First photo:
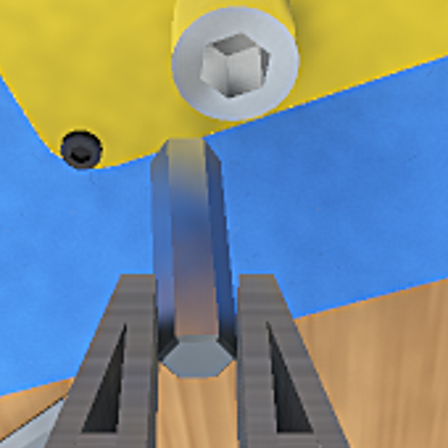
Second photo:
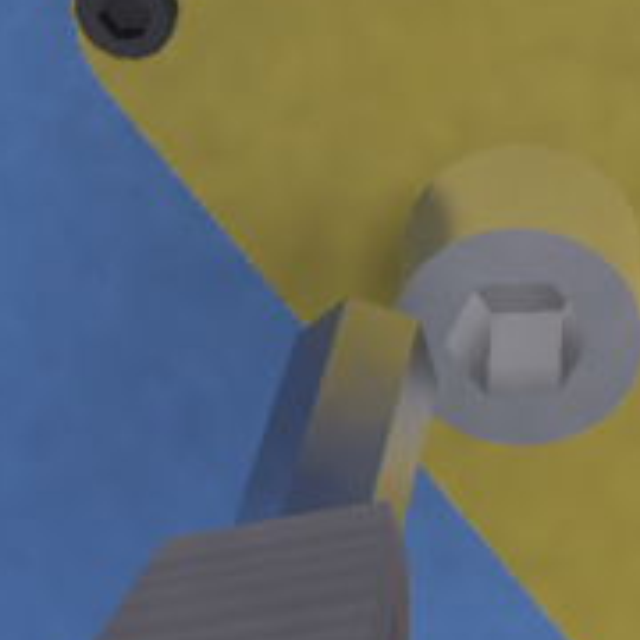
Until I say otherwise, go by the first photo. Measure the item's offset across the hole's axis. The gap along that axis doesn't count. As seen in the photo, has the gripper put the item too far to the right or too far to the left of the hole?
It has put it too far to the left.
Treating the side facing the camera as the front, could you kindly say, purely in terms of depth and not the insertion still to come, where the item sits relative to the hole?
Behind it
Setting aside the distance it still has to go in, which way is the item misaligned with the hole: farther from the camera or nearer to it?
Farther
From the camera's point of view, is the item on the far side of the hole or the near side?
The far side
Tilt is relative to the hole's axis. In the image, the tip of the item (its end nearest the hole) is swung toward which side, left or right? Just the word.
left
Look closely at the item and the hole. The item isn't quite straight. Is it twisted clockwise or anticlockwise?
clockwise
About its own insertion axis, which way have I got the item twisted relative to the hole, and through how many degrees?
Clockwise, through 22 degrees.
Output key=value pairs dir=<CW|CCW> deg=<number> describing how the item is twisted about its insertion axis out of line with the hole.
dir=CW deg=22
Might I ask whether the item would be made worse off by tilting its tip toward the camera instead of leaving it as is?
Yes
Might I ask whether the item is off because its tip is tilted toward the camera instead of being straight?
Yes
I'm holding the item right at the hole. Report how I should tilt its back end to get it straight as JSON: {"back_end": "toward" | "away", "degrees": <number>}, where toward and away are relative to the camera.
{"back_end": "toward", "degrees": 6}
